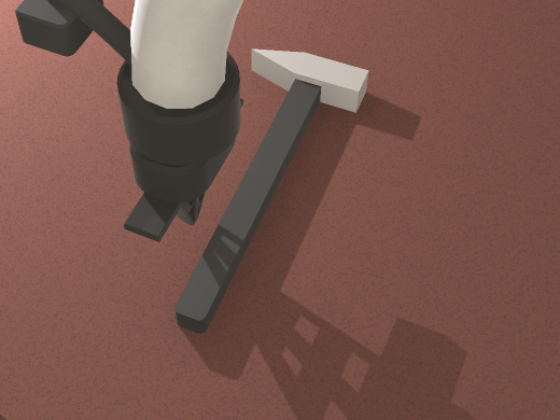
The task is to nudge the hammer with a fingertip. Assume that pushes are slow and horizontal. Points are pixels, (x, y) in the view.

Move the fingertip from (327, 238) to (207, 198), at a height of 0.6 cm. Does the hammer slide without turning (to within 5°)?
No
